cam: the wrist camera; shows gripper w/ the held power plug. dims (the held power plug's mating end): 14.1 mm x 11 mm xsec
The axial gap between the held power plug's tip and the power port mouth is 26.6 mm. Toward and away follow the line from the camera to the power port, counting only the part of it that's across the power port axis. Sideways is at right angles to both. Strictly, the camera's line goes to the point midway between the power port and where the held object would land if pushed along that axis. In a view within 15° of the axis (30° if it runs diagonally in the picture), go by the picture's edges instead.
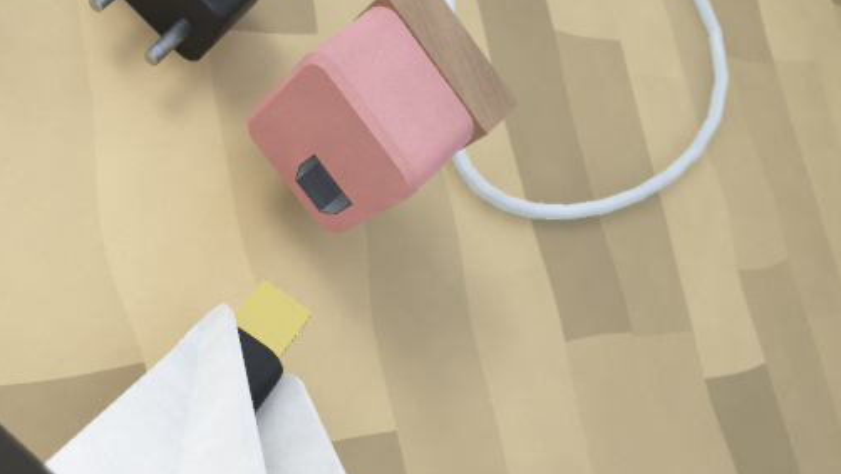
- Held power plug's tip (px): [282, 306]
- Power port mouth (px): [320, 188]
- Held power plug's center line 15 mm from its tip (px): [250, 347]
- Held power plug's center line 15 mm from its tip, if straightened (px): [242, 344]
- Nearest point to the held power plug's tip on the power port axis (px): [251, 247]
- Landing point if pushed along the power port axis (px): [346, 245]
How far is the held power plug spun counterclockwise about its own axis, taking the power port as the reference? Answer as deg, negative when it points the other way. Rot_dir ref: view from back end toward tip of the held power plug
+21
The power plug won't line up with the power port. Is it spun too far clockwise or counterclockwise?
It's spun 21° too far counterclockwise.
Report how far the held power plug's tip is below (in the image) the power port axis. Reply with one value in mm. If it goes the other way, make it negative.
+15
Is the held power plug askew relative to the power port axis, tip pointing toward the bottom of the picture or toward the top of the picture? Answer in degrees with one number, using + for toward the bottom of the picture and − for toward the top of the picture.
-7
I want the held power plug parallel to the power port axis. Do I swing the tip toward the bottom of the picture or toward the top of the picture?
Down
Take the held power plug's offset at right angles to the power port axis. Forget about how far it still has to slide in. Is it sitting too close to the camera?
No
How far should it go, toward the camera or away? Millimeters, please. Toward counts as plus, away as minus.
+8 mm
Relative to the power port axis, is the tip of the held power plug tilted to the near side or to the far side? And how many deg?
Far side, 6°
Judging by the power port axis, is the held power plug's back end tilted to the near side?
Yes
